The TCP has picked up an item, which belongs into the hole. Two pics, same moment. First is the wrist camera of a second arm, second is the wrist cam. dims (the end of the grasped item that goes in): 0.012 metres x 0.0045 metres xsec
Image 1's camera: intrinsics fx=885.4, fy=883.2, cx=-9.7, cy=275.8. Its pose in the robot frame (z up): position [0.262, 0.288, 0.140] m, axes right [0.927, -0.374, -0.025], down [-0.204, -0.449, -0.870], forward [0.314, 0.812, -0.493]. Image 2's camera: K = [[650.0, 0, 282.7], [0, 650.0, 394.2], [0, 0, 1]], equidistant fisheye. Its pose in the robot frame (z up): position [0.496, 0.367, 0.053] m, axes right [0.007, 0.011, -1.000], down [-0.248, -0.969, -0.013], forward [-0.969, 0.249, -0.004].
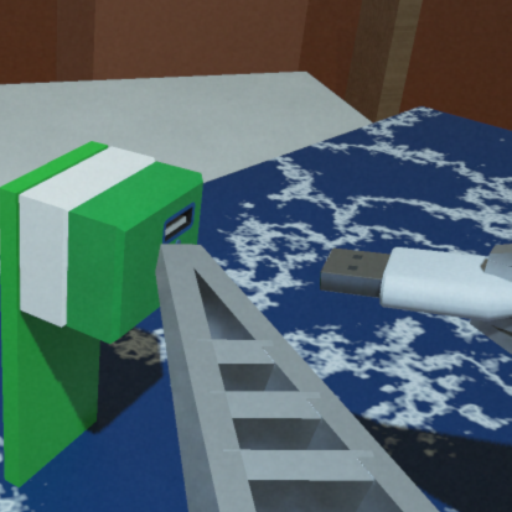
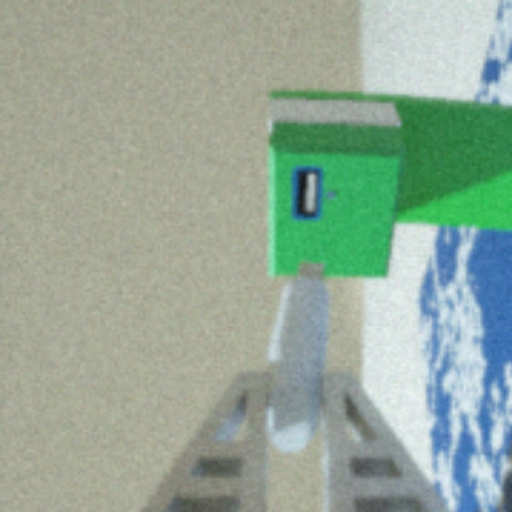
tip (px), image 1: x=325, y=268
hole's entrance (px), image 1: x=178, y=223
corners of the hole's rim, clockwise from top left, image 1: x=166, y=223, x=192, y=206, x=191, y=223, x=164, y=242
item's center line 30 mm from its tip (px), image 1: x=486, y=288
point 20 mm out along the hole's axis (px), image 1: x=258, y=248
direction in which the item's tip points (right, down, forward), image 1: [-0.86, -0.13, 0.50]
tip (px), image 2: x=311, y=291
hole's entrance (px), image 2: x=307, y=194
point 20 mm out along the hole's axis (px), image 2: x=309, y=244
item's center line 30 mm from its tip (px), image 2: x=295, y=388
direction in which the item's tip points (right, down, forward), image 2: [0.11, -0.60, 0.79]
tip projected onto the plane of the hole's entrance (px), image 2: x=307, y=193
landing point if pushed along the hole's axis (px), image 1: x=178, y=223
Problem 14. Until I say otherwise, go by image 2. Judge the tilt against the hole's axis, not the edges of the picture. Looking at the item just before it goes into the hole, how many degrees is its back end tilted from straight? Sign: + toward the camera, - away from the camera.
+11°
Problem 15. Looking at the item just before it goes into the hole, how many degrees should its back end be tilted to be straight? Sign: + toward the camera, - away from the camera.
-11°
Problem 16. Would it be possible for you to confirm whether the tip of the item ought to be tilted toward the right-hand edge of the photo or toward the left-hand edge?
It ought to be tilted toward the left-hand edge.
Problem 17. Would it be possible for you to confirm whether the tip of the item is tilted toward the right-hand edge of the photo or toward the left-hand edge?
It is tilted toward the right-hand edge.
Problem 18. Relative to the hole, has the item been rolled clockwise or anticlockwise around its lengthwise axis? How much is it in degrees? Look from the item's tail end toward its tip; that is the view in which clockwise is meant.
anticlockwise, 1°
